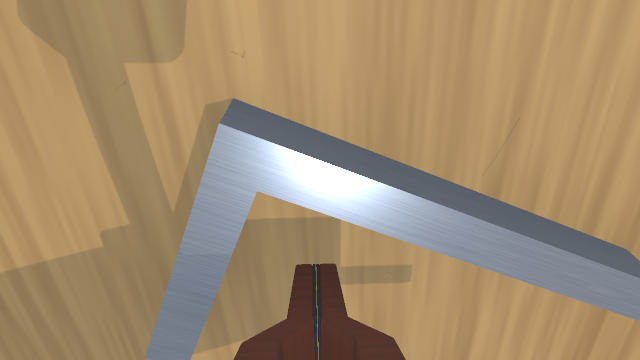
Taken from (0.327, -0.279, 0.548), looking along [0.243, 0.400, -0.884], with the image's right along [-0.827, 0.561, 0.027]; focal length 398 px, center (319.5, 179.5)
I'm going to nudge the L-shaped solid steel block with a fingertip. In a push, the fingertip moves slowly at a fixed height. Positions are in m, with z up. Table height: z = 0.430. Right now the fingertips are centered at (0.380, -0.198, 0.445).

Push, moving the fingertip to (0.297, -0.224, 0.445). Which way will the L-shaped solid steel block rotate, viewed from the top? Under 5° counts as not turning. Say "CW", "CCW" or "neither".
neither
